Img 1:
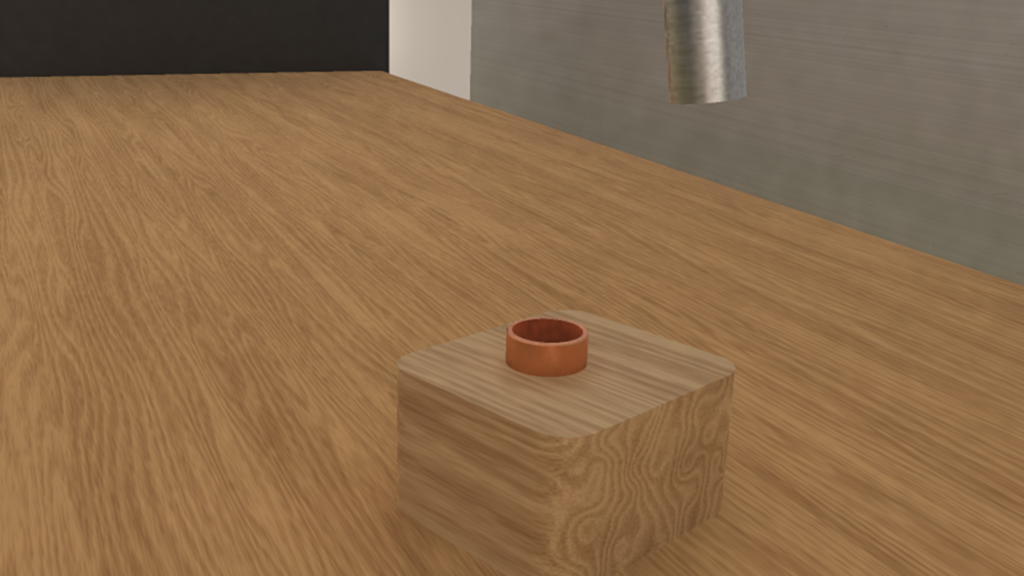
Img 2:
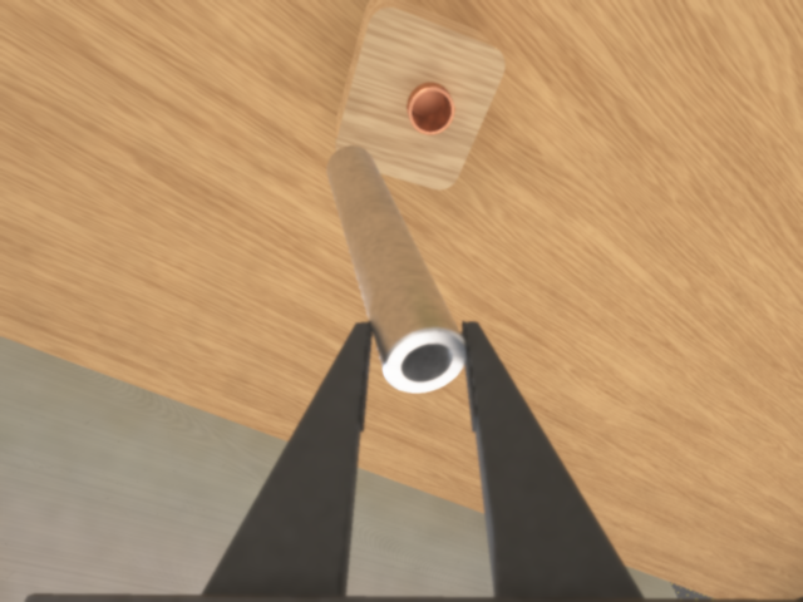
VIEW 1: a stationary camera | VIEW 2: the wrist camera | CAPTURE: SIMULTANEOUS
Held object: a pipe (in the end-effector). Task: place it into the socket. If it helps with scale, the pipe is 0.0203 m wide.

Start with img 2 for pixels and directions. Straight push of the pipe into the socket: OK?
No. Tilt the pipe's tail end 8° left, pivoting on its tip. Shift the pipe 42.8 mm right and 10.0 mm farther from the camera. Then guide it straight in.
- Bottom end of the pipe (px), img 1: (707, 98)
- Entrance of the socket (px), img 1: (547, 330)
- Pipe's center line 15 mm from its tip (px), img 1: (704, 41)
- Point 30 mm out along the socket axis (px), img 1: (551, 235)
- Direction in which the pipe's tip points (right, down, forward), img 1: [0.11, 0.96, 0.26]
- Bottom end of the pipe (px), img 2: (351, 169)
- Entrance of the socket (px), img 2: (431, 111)
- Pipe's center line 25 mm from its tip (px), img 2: (361, 195)
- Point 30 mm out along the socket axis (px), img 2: (439, 131)
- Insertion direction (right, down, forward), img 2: [-0.09, -0.62, 0.78]
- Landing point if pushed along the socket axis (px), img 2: (350, 112)
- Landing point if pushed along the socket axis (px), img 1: (685, 357)
